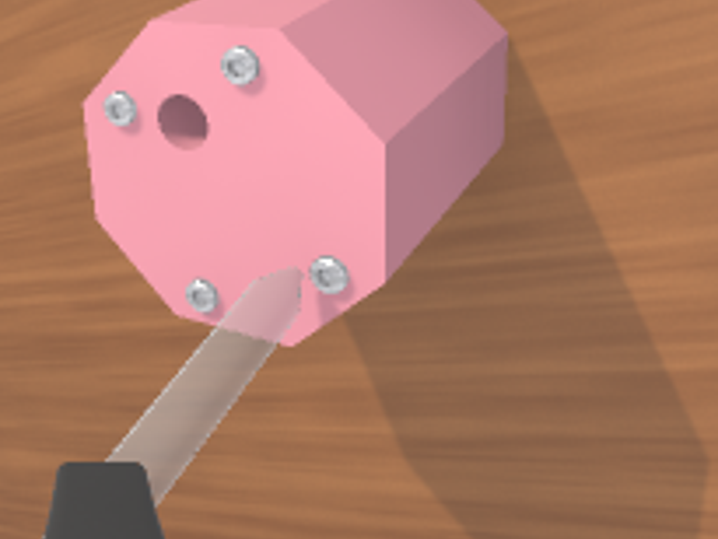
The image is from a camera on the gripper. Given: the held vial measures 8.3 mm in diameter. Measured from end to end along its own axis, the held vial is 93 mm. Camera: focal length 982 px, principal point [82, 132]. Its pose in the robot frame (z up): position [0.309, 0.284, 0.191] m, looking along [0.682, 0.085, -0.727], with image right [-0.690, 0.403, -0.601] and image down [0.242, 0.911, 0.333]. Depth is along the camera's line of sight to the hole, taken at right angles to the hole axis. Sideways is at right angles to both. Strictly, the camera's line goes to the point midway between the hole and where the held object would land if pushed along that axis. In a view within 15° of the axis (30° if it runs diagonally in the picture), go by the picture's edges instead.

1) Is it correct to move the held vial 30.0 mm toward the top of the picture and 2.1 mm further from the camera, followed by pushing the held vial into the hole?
No. Tilt the held vial's rear end 7 degrees toward the top of the picture and 8 degrees nearer to the camera, pivoting on its leading end. Then make that move, and push it straight in.

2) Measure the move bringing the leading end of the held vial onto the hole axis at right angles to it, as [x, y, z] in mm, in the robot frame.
[11.9, -27.6, 0.0]

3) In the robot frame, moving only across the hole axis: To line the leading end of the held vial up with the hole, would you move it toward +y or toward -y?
-y

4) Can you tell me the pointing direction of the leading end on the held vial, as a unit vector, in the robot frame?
[-0.10, -0.16, -0.98]

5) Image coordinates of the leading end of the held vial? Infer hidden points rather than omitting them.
[296, 271]

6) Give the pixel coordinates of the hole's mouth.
[182, 122]

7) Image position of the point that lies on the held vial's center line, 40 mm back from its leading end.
[157, 449]

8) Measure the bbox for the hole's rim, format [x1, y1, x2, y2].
[157, 94, 208, 150]

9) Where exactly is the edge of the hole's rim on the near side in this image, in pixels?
[200, 106]

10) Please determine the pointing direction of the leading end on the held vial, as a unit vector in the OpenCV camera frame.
[0.59, -0.49, 0.63]

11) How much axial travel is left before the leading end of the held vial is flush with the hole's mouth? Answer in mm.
3.9 mm

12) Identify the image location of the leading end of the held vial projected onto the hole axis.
[170, 130]

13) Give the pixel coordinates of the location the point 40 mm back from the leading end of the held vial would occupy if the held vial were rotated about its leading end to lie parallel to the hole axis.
[157, 408]

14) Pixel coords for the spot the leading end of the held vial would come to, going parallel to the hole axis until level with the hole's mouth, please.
[307, 261]
